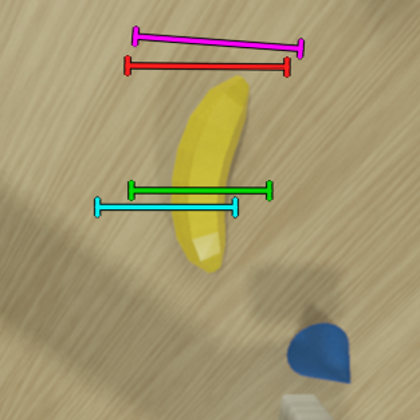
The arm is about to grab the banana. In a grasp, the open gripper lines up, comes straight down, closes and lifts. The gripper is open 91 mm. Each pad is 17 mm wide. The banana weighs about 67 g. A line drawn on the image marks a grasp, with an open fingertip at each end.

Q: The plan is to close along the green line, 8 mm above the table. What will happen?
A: It's held firmly, and lifts cleanly.
